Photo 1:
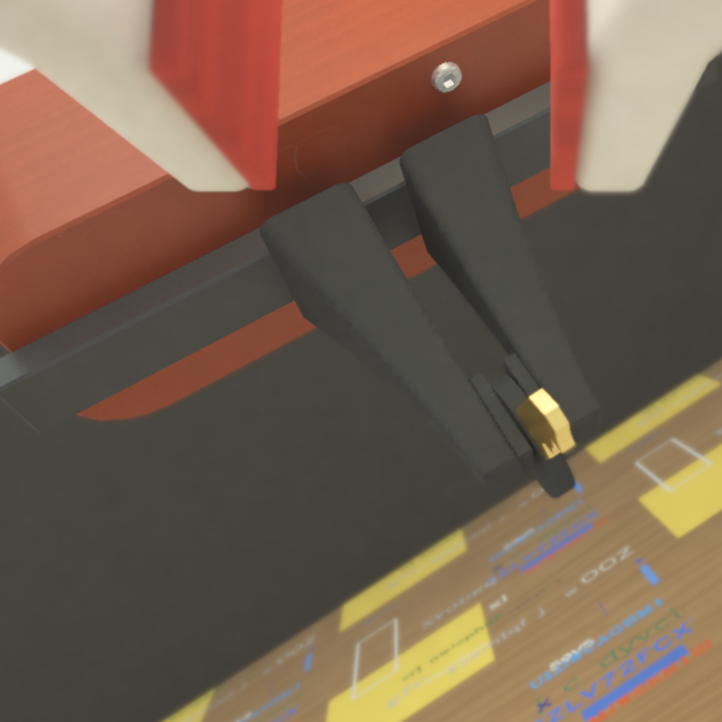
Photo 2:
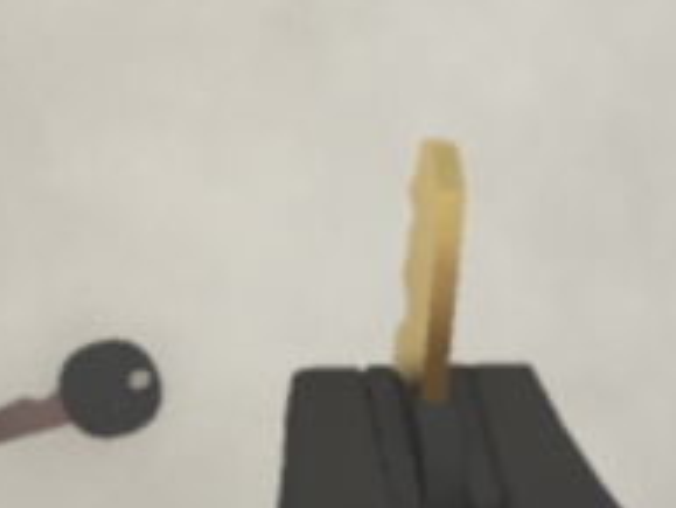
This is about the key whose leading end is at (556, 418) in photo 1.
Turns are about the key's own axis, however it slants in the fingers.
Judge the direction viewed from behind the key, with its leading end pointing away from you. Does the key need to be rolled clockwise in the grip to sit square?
no
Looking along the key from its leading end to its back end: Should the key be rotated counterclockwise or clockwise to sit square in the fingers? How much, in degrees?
clockwise, 3°
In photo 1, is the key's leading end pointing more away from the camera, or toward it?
toward
